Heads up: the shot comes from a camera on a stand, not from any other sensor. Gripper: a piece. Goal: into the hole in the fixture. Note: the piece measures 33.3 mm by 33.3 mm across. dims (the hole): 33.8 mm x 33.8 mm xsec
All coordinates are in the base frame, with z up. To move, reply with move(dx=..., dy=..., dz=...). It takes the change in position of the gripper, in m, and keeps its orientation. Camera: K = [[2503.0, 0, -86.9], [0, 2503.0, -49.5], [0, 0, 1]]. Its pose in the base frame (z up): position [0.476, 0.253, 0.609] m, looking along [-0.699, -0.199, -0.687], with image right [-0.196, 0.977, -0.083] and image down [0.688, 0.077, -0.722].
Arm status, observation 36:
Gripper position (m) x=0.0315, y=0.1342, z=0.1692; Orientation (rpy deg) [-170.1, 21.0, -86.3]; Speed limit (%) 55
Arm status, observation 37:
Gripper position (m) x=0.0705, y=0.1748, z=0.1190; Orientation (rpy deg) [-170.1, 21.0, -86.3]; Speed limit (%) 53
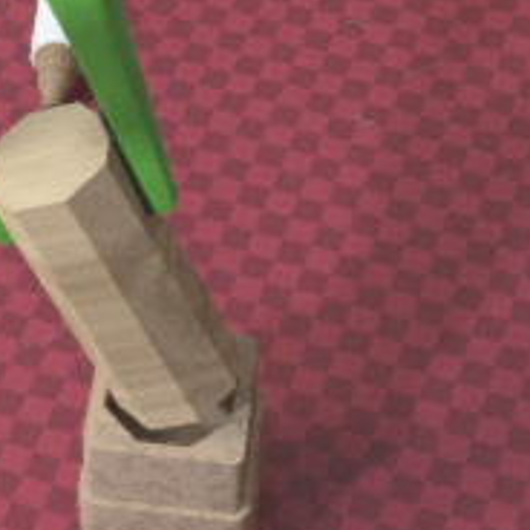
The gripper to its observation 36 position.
move(dx=-0.0390, dy=-0.0406, dz=0.0502)
